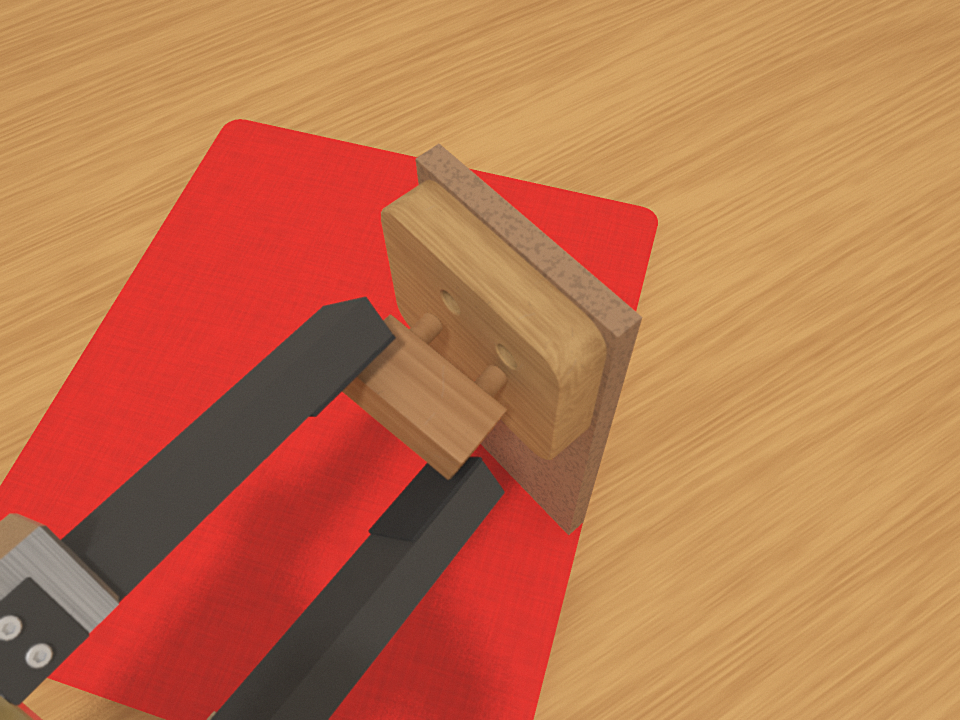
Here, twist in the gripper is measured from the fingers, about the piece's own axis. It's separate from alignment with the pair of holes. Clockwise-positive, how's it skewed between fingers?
-32°

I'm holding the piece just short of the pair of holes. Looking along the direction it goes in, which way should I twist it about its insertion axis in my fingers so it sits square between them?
Clockwise

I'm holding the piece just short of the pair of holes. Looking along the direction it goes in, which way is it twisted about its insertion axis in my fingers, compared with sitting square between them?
Counterclockwise

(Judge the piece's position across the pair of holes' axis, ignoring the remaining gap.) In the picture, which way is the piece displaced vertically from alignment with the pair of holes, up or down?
Down

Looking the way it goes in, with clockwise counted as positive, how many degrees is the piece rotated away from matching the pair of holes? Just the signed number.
+13

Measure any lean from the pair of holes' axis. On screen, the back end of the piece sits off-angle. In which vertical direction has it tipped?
Down

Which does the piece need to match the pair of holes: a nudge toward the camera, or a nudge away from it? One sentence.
It needs a nudge toward the camera.

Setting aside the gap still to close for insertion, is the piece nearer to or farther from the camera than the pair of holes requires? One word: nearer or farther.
farther

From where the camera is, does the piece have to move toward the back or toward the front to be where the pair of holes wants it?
front

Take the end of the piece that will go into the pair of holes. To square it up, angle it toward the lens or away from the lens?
Toward the lens
